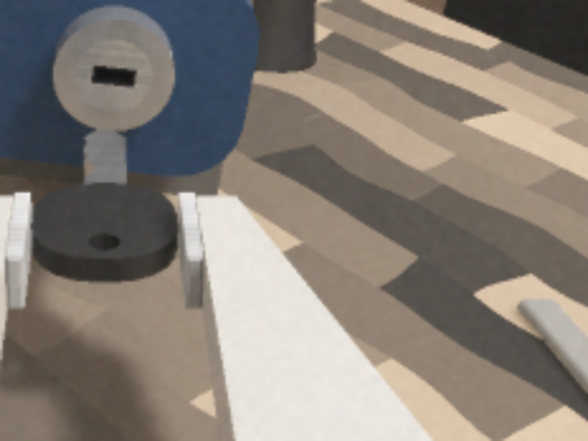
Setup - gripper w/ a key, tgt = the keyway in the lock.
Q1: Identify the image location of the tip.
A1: [104, 136]
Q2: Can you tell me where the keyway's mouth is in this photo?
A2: [113, 76]
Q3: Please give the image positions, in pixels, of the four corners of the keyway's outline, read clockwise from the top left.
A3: [93, 64], [136, 70], [134, 87], [90, 82]
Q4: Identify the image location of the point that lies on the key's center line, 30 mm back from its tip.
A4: [104, 238]
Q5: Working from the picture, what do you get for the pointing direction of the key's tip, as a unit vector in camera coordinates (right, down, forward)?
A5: [0.01, -0.38, 0.93]
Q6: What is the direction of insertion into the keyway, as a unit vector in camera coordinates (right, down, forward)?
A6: [0.01, -0.38, 0.93]
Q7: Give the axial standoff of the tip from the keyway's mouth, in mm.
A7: 4.8 mm
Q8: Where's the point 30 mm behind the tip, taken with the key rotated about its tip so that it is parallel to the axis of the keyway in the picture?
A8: [104, 238]
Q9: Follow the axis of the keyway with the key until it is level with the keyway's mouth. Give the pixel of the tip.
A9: [104, 122]
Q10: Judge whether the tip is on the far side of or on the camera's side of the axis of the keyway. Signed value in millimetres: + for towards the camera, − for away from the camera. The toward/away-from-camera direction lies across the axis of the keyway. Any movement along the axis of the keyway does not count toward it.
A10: -8.0
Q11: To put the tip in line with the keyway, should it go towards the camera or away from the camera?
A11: towards
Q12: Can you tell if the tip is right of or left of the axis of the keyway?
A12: left
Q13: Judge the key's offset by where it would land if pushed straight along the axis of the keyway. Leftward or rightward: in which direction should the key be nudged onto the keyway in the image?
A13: Rightward
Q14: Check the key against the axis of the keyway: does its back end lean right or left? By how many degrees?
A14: 0°
